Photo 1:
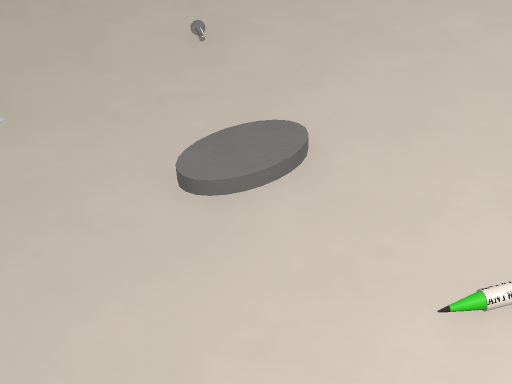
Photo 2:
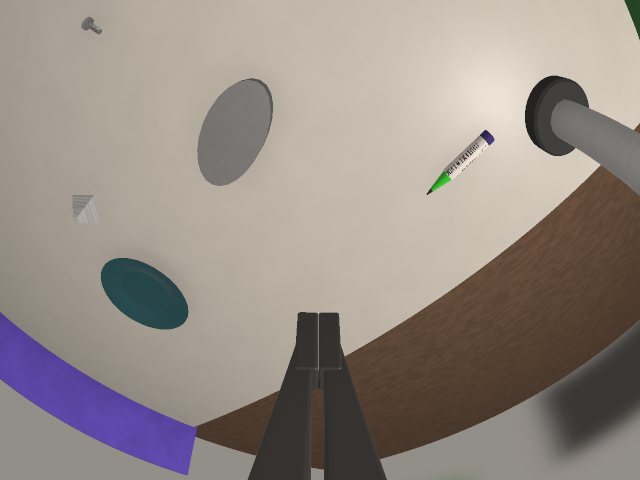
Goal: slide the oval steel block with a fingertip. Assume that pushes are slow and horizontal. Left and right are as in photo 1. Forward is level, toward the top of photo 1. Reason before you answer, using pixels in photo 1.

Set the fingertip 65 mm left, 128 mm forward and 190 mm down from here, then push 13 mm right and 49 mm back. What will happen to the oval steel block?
Center of mass: (243, 156)
Path: (225, 112) to (240, 148)
Looking along the push, its line passes 1 mm right of the center of mass.
That leaves almost no lever to turn it.
Answer: It slides along with almost no turn.
